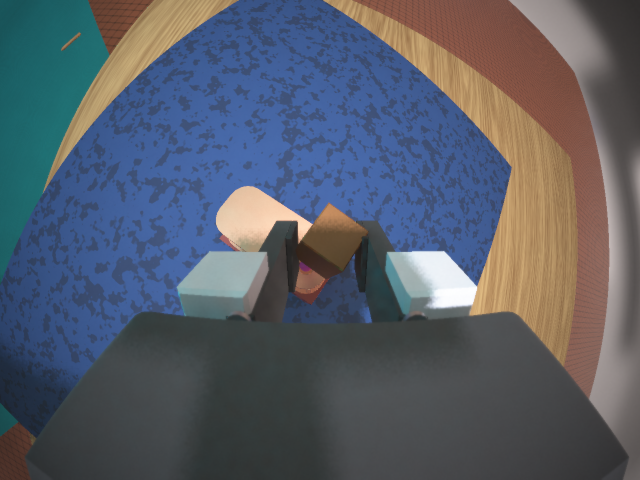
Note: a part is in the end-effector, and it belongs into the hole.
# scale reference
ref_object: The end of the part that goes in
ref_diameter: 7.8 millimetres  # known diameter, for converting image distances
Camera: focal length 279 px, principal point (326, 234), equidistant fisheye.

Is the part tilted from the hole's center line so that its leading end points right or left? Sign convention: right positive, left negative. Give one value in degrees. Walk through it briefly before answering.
Leading end at (305, 265)
50 mm back along its center line: (321, 250)
If it were straight, that would be at (305, 244)
The difference has a component of 16.1 px right
At about 2.21 px/mm, that's 16.1 / 2.21 = 7.3 mm
Its back end leans asin(7.3 / 50) = 8° that way, so its leading end points left
So: -8
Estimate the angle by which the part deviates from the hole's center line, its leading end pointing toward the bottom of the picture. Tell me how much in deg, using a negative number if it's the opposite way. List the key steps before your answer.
Leading end at (305, 265)
50 mm back along its center line: (321, 250)
If it were straight, that would be at (305, 244)
The difference has a component of 5.0 px toward the bottom of the picture
At about 2.14 px/mm, that's 5.0 / 2.14 = 2.3 mm
Its back end leans asin(2.3 / 50) = 3° that way, so its leading end points toward the top of the picture
So: -3
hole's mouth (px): (305, 266)
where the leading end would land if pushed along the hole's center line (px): (305, 266)
